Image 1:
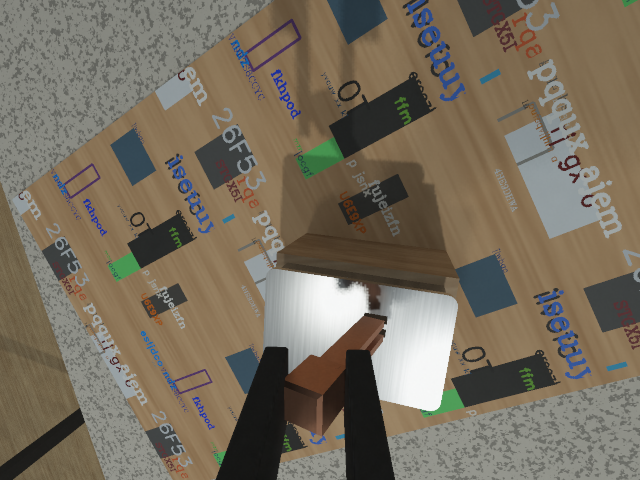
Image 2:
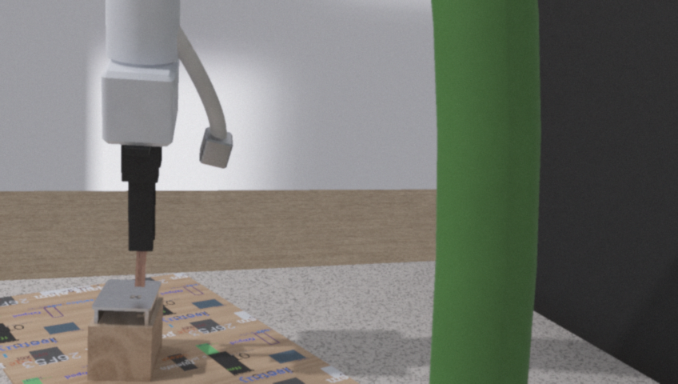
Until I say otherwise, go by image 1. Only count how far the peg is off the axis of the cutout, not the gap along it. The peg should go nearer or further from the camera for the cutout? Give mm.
Further, 3.2 mm.
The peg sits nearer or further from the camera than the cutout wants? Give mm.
Nearer, 3.2 mm.
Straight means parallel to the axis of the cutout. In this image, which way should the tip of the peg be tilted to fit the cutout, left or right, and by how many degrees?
Left, 15 degrees
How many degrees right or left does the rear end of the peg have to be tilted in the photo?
15° right.
